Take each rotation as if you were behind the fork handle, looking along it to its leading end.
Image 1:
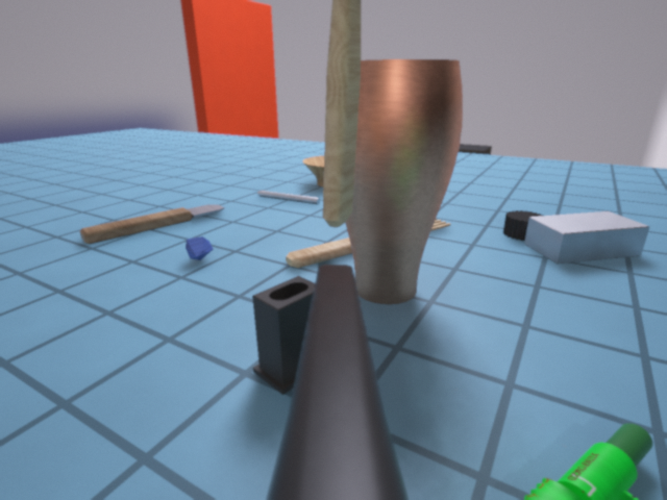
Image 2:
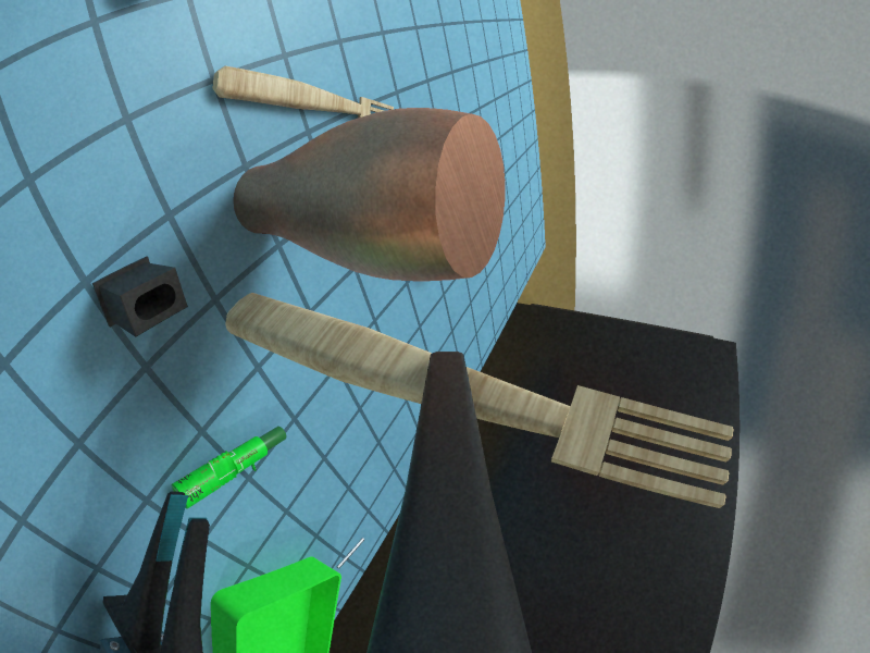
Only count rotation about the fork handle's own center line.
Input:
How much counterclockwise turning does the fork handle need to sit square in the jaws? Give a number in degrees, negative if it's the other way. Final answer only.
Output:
-21
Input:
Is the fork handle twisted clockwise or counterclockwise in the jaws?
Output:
counterclockwise
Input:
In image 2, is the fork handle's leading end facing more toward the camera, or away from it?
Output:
away
